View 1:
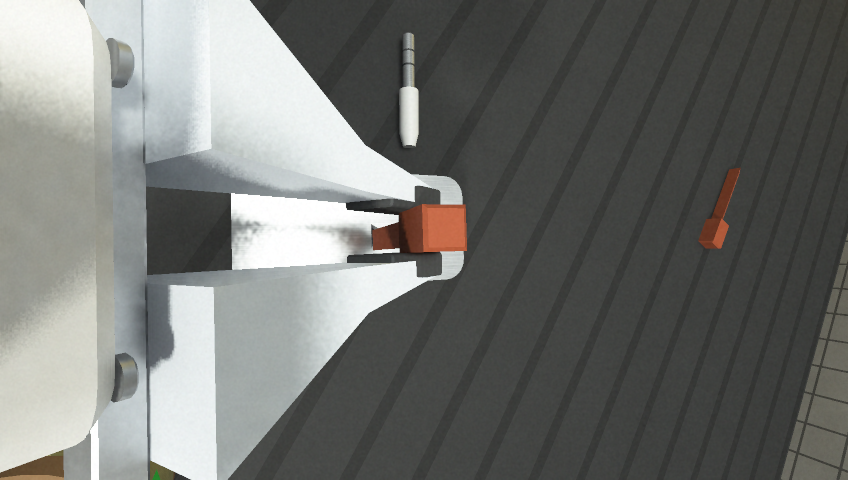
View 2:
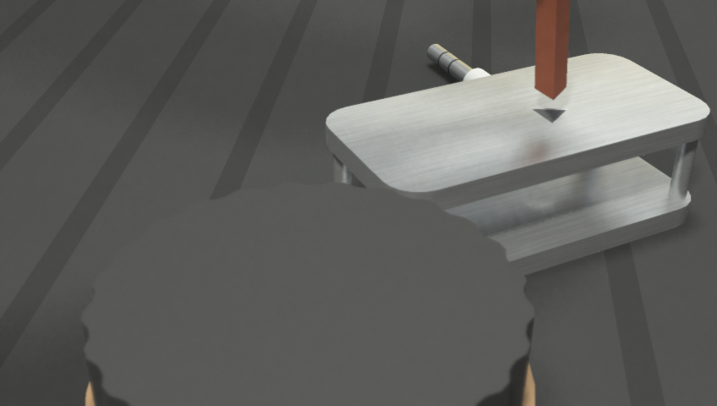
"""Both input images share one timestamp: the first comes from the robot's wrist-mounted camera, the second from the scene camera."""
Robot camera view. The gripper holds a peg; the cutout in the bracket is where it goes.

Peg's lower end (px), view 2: [551, 92]
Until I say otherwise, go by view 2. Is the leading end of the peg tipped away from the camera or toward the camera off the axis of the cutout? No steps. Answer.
Away
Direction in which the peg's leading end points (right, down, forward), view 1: [-0.33, 0.04, 0.94]
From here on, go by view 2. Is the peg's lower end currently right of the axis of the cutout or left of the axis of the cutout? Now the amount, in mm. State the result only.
0 mm
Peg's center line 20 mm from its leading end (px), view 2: [553, 20]
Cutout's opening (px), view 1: [377, 235]
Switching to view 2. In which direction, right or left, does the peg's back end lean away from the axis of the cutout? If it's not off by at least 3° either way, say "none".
Left
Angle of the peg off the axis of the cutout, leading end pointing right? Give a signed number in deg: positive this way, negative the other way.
4
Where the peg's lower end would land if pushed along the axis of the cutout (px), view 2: [548, 118]
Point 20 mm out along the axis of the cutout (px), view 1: [393, 233]
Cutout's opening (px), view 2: [550, 113]
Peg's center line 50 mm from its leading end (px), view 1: [415, 233]
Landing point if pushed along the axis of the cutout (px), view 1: [373, 240]
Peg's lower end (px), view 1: [378, 240]
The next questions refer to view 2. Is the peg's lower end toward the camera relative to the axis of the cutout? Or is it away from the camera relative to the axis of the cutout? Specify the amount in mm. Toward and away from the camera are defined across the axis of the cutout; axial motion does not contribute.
Toward, 3 mm
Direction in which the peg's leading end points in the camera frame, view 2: [0.07, 0.84, 0.54]
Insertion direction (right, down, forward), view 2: [-0.01, 0.85, 0.53]
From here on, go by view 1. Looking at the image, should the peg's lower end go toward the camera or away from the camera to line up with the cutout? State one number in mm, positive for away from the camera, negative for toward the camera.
2
